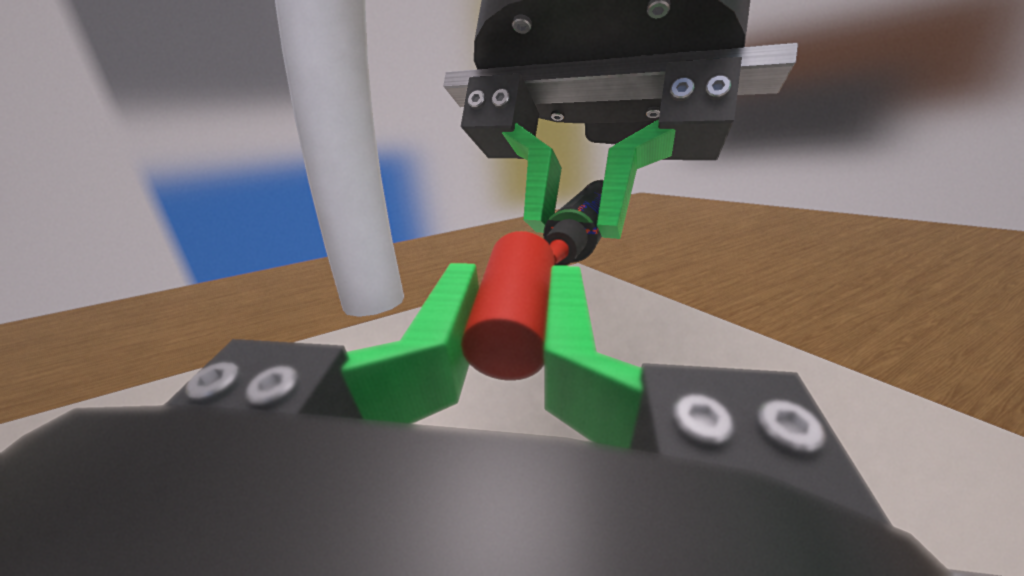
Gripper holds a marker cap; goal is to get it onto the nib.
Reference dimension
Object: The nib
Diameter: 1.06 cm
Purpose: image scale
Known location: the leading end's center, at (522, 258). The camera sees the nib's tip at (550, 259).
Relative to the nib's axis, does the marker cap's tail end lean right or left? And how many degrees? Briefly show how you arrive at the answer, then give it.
Leading end at (522, 258)
20 mm back along its center line: (511, 314)
If it were straight, that would be at (486, 294)
The difference has a component of 23.0 px right
At about 4.95 px/mm, that's 23.0 / 4.95 = 4.6 mm
Its tail end leans asin(4.6 / 20) = 13° that way, so its leading end points left
=> 13° right

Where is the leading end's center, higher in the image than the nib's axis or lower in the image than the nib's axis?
higher

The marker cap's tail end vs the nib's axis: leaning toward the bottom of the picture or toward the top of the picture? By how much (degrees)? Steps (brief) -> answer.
Leading end at (522, 258)
20 mm back along its center line: (511, 314)
If it were straight, that would be at (486, 294)
The difference has a component of 18.1 px toward the bottom of the picture
At about 4.7 px/mm, that's 18.1 / 4.7 = 3.9 mm
Its tail end leans asin(3.9 / 20) = 11° that way, so its leading end points toward the top of the picture
=> 11° down

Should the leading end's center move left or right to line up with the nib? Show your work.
Leading end at (522, 258), nib at (550, 259)
Gap along the axis ≈ 6.2 mm
Pushed straight on, it lands at (531, 250)
Its miss has a component of 19.6 px left
Scale that way ≈ 3.93 px/mm
Offset = 19.6 / 3.93 = 5.0 mm
=> right

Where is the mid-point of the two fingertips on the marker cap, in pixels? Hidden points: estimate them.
(515, 295)

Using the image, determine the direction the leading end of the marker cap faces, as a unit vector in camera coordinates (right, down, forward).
[0.13, -0.59, 0.80]

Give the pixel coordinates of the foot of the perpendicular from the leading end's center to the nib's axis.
(543, 268)
